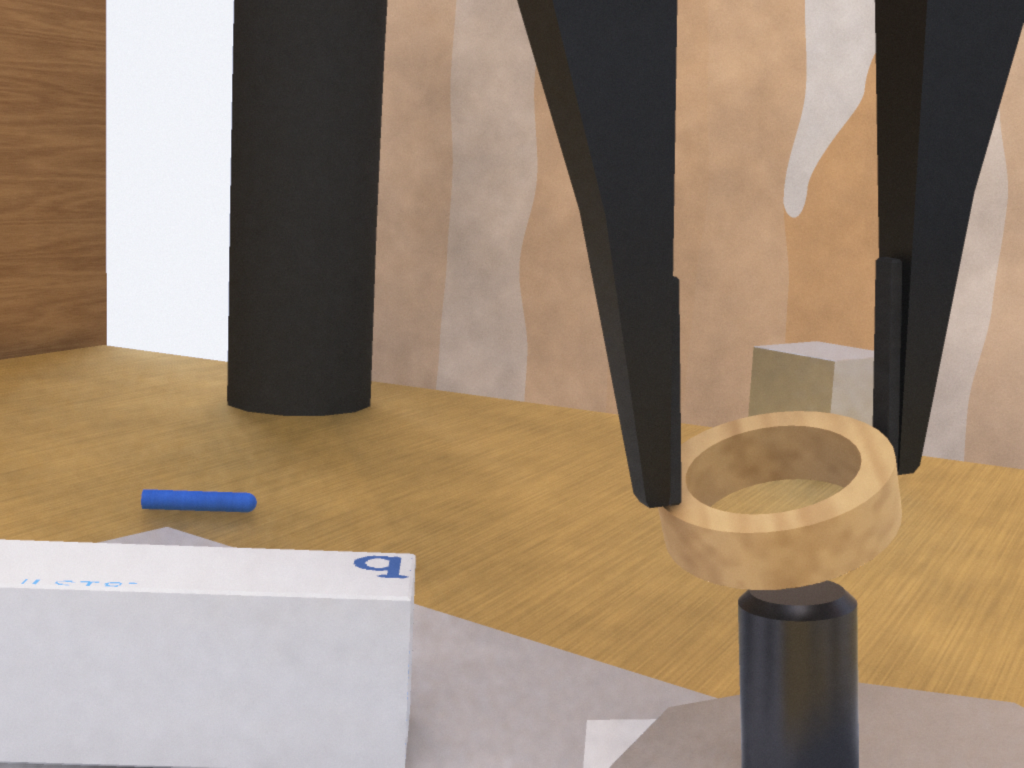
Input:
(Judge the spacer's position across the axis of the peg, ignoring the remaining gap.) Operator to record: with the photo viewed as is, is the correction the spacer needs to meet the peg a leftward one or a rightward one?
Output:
Rightward
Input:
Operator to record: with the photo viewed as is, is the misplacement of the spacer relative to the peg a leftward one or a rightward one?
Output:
Leftward
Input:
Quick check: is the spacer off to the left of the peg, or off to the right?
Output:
It's off to the left.
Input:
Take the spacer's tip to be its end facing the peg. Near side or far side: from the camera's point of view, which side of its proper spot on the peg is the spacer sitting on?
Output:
Far side
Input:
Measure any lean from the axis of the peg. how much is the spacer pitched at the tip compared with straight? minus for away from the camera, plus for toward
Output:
-17°
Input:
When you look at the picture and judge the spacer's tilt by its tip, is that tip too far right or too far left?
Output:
The tip is too far right.
